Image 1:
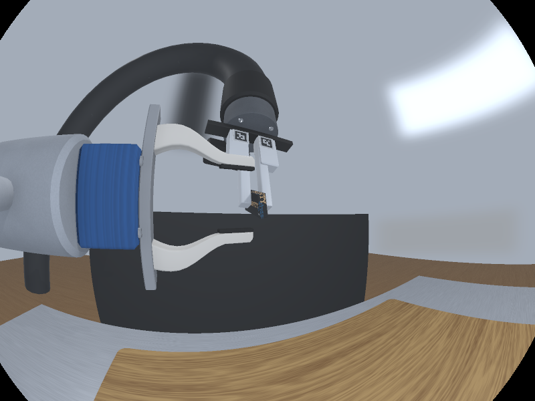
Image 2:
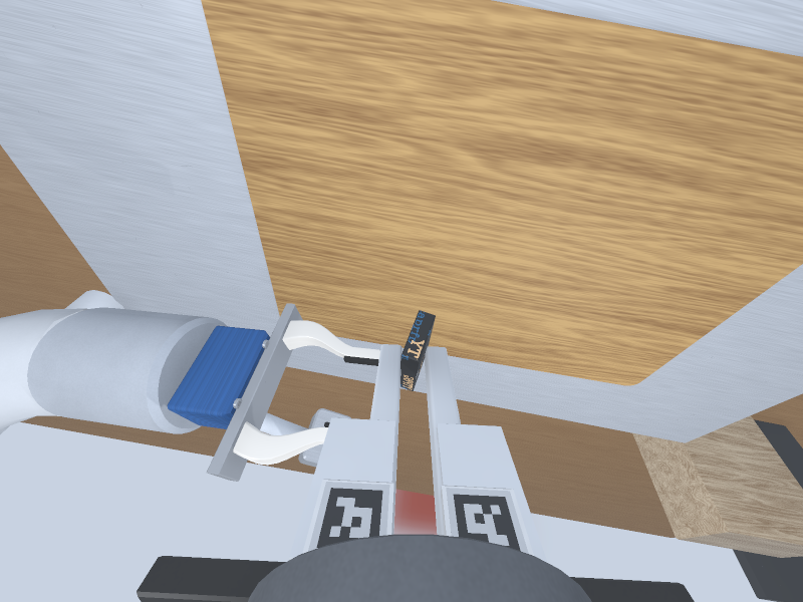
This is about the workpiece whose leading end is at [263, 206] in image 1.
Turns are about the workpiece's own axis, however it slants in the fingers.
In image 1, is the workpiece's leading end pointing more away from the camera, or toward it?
toward
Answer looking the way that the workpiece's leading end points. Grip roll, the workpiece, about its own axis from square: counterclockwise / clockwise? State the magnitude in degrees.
clockwise, 18 deg
